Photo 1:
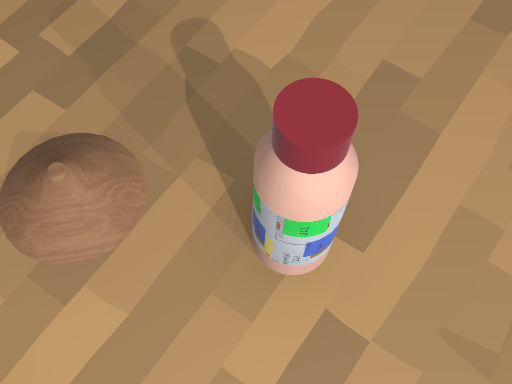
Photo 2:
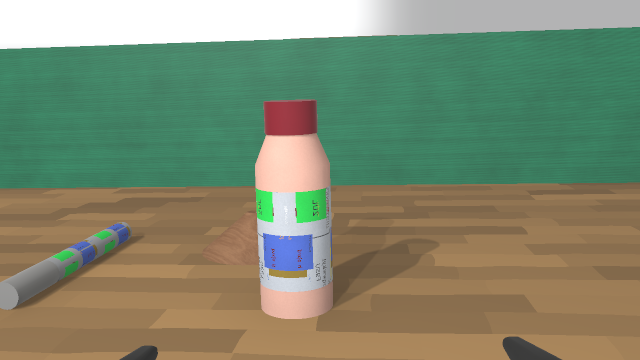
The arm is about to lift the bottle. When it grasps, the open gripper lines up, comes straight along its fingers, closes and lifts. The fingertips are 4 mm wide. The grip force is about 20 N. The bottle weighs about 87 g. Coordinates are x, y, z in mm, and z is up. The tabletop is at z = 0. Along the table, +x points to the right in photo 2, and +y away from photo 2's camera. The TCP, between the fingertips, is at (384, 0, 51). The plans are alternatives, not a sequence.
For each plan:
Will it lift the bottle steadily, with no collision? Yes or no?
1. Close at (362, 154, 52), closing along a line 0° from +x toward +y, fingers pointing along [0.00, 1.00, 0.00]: Yes
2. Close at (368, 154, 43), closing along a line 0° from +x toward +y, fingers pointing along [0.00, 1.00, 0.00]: Yes
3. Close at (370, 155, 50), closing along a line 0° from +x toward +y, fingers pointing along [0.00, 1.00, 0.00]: Yes
